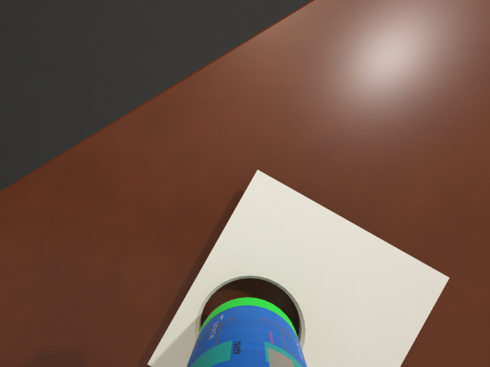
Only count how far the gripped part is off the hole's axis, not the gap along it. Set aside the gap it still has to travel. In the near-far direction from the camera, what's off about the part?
It's too near the camera.
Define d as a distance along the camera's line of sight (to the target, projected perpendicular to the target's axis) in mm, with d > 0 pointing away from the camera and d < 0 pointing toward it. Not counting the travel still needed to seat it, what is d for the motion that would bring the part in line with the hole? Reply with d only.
1.6
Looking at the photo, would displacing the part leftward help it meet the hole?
No
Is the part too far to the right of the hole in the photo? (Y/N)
N
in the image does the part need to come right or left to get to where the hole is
right
